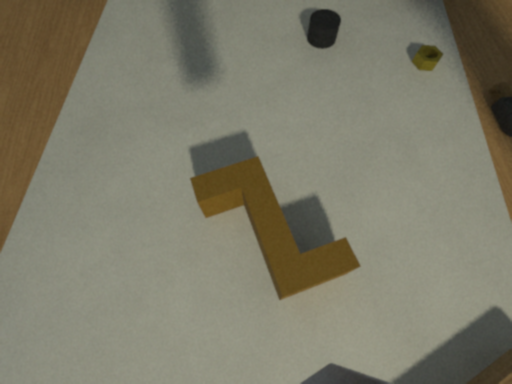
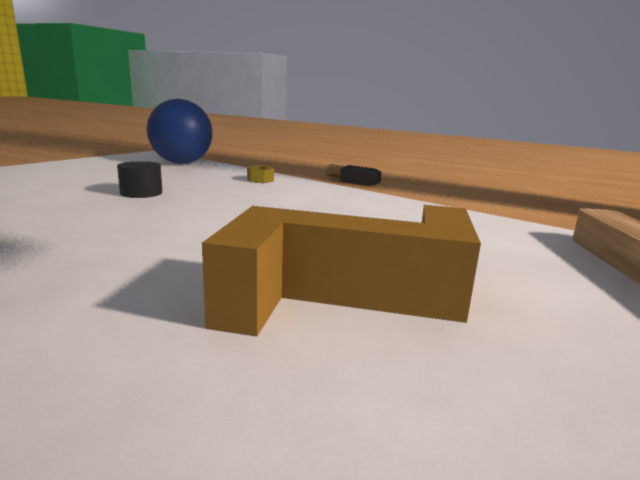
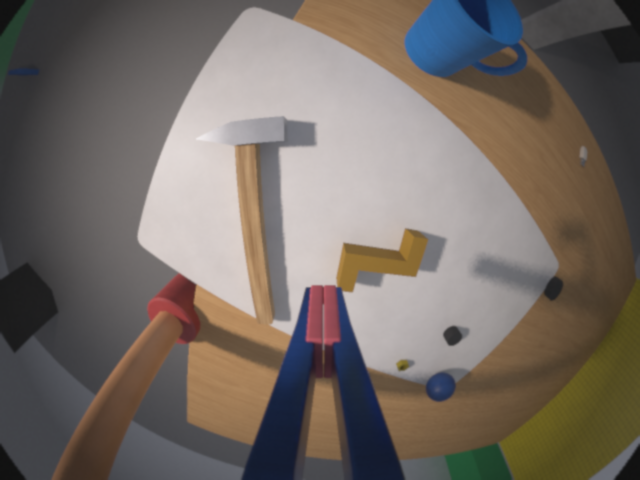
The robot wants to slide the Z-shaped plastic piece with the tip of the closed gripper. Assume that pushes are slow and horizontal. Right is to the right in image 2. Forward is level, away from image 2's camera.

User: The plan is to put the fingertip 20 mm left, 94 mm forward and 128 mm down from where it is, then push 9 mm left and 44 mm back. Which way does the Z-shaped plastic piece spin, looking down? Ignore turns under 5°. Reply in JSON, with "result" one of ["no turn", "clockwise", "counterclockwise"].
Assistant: {"result": "clockwise"}
